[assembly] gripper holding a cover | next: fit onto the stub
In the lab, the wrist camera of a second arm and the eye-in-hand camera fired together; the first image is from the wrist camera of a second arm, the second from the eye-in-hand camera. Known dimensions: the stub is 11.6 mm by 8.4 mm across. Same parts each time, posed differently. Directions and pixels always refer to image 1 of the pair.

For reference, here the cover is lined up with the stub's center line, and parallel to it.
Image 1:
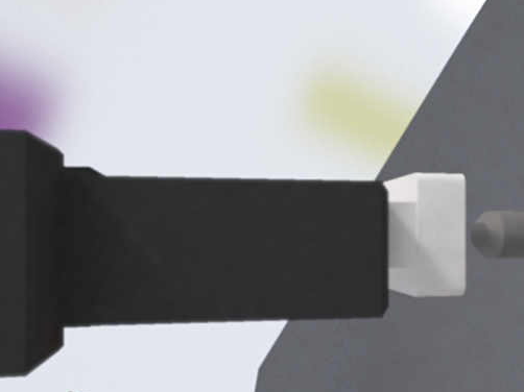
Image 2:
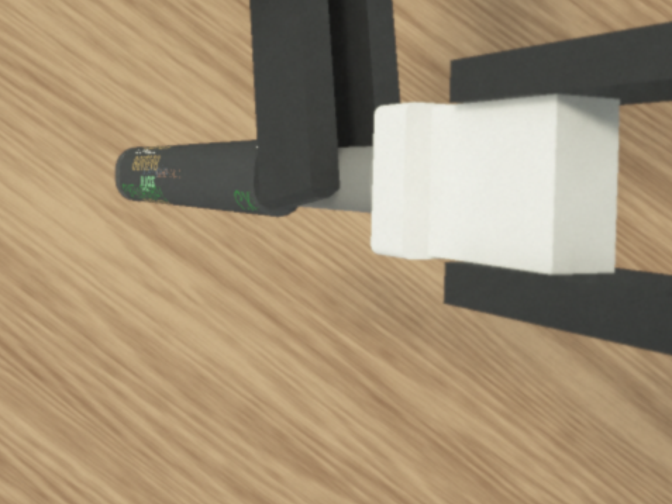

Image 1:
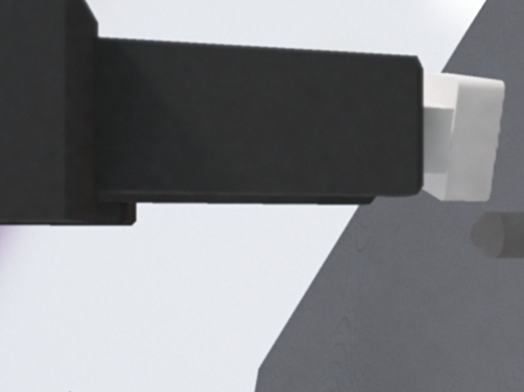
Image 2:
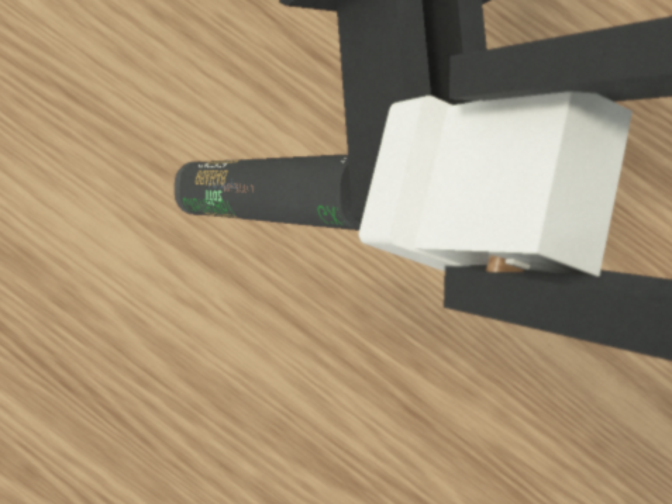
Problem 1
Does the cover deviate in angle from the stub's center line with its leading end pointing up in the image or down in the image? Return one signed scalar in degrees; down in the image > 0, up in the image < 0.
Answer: 0

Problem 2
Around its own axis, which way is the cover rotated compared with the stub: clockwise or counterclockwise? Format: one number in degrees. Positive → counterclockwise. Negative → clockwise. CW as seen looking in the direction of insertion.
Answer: -17

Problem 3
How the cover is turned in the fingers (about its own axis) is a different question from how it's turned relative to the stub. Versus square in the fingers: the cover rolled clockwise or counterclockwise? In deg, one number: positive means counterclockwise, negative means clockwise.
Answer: -17

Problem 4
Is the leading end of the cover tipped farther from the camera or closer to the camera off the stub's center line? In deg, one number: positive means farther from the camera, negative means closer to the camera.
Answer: 3

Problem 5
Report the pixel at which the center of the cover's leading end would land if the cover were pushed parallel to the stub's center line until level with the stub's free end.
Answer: [481, 134]

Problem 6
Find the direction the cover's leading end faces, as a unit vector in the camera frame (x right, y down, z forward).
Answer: [0.97, 0.00, 0.26]

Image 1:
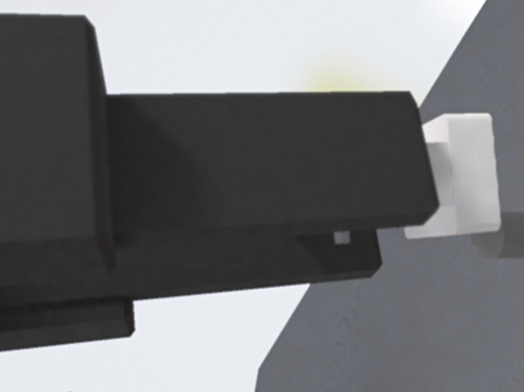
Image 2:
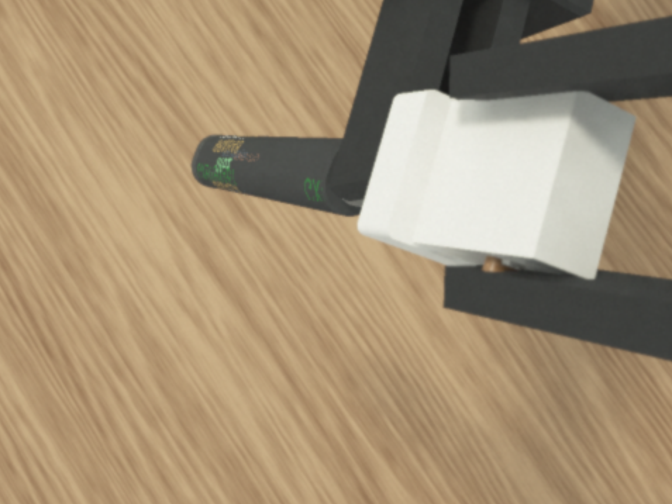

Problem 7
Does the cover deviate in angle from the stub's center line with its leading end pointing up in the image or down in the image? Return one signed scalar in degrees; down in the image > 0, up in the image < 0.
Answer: -4

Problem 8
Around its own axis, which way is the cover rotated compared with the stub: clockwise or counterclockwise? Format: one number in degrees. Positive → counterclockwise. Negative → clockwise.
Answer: 2

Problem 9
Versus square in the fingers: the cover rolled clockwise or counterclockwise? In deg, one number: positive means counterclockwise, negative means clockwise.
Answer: -17

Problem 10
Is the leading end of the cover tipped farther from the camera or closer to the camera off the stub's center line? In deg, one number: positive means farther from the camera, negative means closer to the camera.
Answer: 4

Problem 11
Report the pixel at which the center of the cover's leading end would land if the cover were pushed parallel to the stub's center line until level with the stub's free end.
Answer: [475, 179]

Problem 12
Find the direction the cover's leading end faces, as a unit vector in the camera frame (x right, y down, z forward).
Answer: [0.96, -0.07, 0.29]
